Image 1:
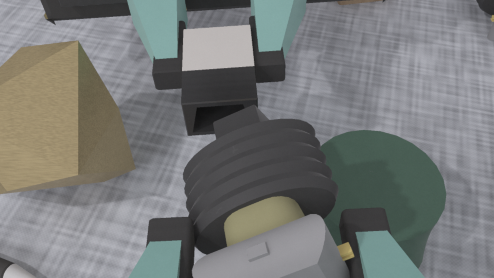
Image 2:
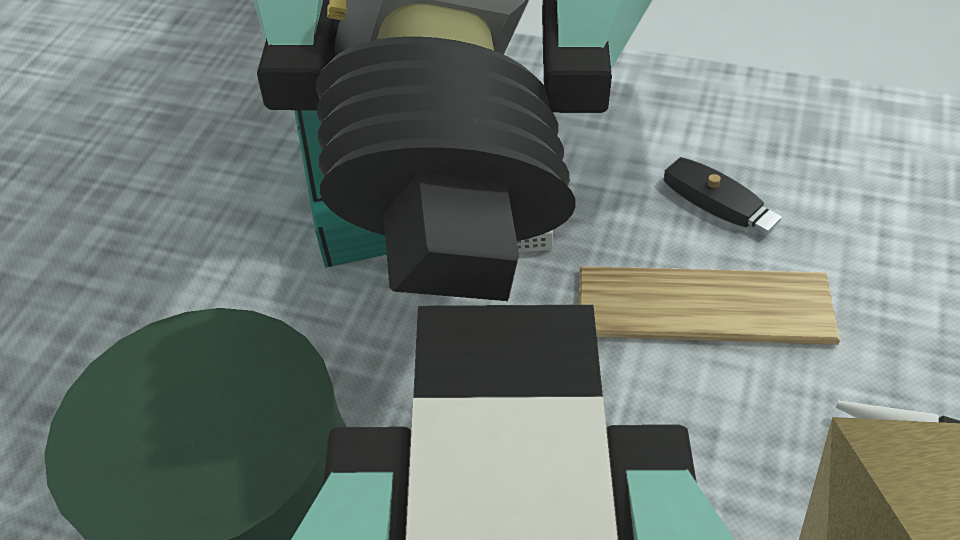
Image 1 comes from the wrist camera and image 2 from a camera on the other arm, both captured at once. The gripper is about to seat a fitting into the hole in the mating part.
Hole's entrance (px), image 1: (221, 118)
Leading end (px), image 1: (240, 124)
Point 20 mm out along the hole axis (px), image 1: (223, 167)
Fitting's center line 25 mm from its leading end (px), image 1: (255, 184)
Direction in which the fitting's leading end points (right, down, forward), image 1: [-0.17, -0.67, 0.72]
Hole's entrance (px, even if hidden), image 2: (505, 338)
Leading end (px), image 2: (462, 277)
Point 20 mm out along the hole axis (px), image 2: (502, 236)
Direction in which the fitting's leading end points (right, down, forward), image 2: [0.12, 0.82, -0.56]
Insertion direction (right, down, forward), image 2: [0.00, 0.75, -0.66]
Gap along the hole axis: 7.5 mm
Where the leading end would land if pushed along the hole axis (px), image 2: (462, 317)
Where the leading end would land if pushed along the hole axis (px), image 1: (239, 106)
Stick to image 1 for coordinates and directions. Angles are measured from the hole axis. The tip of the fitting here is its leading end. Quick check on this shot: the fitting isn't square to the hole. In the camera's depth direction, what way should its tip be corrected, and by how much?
Toward the camera, 6.9°
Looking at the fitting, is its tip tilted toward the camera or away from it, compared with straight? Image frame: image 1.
away
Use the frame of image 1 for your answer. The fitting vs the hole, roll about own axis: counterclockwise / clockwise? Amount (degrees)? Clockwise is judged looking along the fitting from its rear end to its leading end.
19.2° counterclockwise
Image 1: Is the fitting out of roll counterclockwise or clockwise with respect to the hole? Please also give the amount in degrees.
19.2° counterclockwise
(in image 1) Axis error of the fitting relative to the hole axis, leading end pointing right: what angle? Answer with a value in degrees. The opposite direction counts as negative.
-6.5
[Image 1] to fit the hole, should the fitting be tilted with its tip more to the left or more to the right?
right
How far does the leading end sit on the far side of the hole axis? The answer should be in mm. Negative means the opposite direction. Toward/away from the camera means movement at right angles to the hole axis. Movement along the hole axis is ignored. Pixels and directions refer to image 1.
-5.0
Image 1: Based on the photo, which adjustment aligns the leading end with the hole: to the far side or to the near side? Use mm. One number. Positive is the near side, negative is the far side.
-5.0
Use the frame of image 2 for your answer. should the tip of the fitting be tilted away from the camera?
no
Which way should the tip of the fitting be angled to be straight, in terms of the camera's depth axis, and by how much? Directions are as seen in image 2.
Toward the camera, 6.7°
